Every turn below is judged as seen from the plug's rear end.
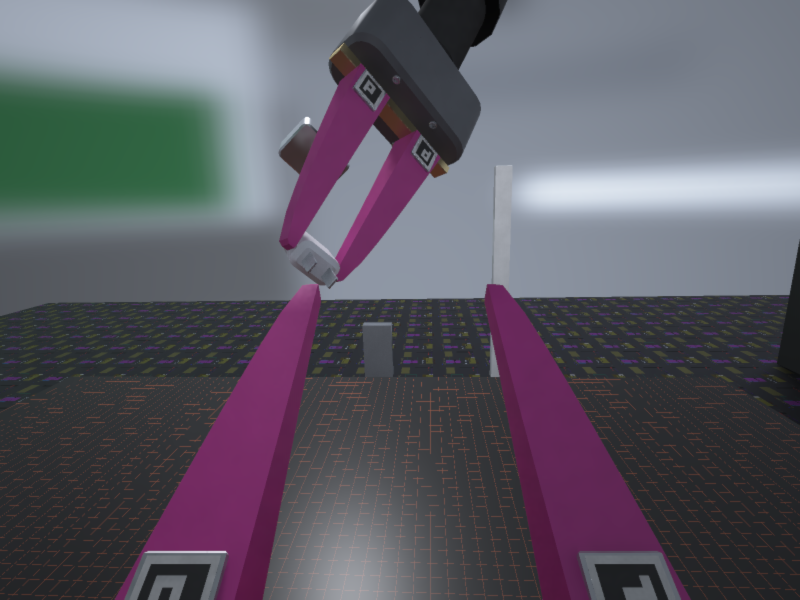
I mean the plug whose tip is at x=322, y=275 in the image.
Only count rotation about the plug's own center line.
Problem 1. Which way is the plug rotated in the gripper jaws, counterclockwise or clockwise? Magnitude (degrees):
0°
